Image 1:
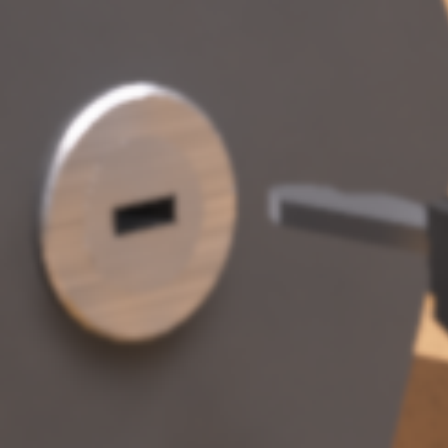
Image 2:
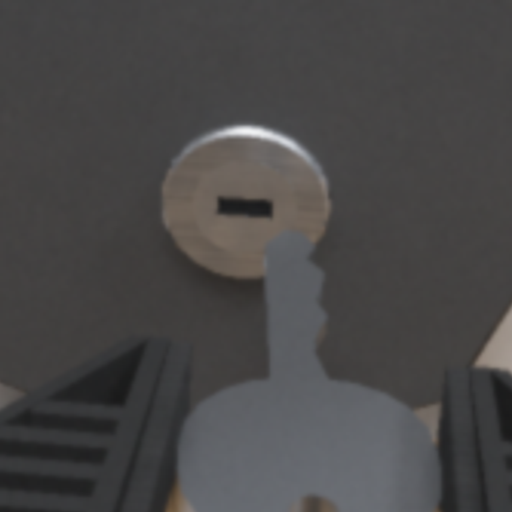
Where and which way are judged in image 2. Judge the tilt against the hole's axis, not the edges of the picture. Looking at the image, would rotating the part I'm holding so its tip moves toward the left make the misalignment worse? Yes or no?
Yes

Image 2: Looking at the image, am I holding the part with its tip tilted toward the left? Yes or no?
Yes

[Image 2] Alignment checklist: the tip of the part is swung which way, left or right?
left

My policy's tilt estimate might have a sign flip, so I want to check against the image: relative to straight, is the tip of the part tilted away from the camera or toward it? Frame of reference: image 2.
The tip is tilted toward the camera.

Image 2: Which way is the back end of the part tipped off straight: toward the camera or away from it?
The back end is tipped away from the camera.

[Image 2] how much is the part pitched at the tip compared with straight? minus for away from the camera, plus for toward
+2°

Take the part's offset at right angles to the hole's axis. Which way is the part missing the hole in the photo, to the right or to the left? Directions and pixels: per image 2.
It's missing it to the right.

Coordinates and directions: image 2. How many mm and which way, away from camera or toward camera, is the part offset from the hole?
1.4 mm toward the camera.
